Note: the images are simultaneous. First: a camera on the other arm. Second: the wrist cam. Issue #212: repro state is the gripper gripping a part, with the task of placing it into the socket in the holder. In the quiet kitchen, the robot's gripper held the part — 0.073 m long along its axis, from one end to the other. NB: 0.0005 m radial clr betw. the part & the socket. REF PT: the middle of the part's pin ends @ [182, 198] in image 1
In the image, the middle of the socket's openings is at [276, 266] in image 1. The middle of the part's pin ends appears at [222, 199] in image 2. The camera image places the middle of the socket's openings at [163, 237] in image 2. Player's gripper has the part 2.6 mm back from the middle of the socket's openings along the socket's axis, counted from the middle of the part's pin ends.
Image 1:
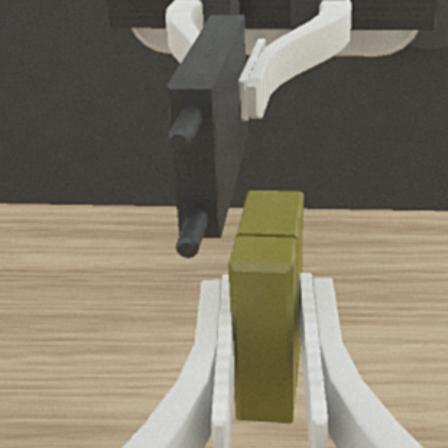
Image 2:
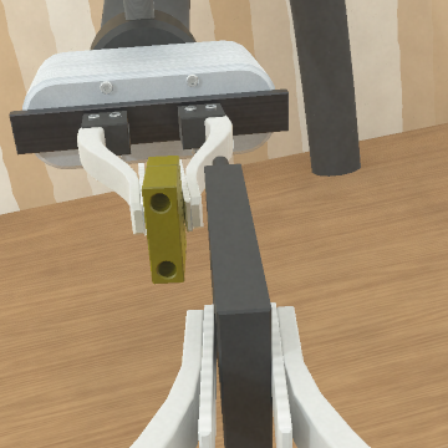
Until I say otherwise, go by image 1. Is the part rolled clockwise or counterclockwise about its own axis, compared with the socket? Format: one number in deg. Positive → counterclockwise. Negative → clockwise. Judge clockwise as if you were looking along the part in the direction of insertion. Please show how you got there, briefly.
Across its tip, its midline runs from [171, 198] to [194, 198]
Matched to the socket, that would run from [171, 198] to [194, 198]
So it's rolled about 0°
Answer: 0
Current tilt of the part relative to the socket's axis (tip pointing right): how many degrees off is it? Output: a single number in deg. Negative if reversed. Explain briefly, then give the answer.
Tip at [182, 198]
50 mm back along its center line: [218, 105]
If it were straight, that would be at [225, 100]
The difference has a component of 5.2 px left
At about 4.42 px/mm, that's 5.2 / 4.42 = 1.2 mm
Its back end leans asin(1.2 / 50) = 1° that way, so its tip points right
Answer: 1
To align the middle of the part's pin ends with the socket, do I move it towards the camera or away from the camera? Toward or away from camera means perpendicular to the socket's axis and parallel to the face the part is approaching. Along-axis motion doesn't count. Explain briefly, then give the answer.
Image 1: tip at [182, 198], socket at [276, 266]
Image 2: tip at [222, 199], socket at [163, 237]
Let g be the gap along the axis, d the offset away from image 1's camera, and s the offset to the right in image 1
s ≈ -18.7 mm
In image 1 it looks 8.8 mm out along the axis: 0.52 g - 0.84 d - 0.11 s = 8.8
In image 2 it looks -11.4 mm out along the axis: 0.46 g + 0.79 d + 0.41 s = -11.4
Solving: g = 2.7 mm, d = -6.3 mm
Answer: Away
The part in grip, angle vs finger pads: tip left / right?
Right
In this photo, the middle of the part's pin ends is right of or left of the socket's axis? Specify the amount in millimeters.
Left, 18.7 mm
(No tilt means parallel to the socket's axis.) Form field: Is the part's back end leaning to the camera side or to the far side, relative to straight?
The back end leans 2° to the far side.
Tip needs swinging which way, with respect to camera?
Away from the camera.
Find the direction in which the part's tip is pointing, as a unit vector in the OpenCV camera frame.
[-0.09, 0.49, -0.87]
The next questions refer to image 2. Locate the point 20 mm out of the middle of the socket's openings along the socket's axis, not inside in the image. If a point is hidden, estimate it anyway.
[159, 275]
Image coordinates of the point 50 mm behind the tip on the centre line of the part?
[236, 309]
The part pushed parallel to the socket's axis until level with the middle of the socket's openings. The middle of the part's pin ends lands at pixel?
[221, 195]
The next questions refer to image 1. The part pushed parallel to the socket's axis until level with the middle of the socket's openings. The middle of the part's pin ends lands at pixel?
[179, 205]
